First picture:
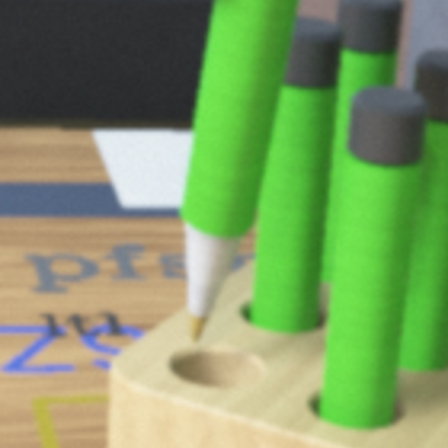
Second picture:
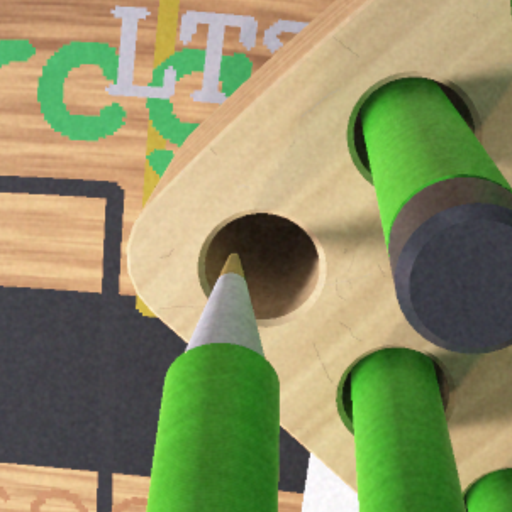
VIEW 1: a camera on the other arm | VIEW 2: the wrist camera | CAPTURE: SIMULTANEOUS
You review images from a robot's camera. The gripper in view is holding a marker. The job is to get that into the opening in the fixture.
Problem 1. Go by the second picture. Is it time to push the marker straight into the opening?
No. Swing the marker's tail end 4° left and 13° to the near side, pivoting on its leading end. Shift the marker 3.8 mm right and 2.3 mm to the far side. Then guide it straight in.
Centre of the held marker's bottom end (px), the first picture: [194, 340]
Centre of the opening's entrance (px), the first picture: [217, 366]
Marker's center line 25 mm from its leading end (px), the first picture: [216, 221]
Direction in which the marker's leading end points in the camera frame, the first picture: [-0.23, 0.74, 0.63]
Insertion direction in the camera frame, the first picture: [-0.12, 0.88, 0.46]
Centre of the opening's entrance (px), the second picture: [261, 269]
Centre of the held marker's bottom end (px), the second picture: [234, 257]
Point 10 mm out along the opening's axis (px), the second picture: [257, 296]
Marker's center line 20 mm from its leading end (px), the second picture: [225, 352]
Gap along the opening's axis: 3.8 mm
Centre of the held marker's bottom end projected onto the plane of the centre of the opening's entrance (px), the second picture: [236, 247]
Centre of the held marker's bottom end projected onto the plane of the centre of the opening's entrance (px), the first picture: [193, 359]
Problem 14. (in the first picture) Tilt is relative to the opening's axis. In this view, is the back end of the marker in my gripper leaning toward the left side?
No
